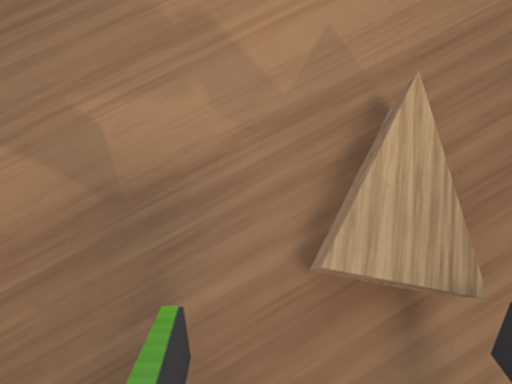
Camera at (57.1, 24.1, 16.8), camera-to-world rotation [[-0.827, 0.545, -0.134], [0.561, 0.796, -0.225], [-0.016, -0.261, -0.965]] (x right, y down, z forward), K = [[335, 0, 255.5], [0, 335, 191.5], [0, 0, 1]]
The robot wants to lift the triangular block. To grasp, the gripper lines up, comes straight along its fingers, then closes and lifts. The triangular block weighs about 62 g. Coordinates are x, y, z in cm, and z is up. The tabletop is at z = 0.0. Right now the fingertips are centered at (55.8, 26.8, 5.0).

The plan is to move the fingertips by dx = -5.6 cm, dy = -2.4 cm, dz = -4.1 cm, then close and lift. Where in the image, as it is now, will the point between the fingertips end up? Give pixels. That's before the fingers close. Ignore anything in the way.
(383, 205)

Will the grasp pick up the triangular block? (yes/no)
yes
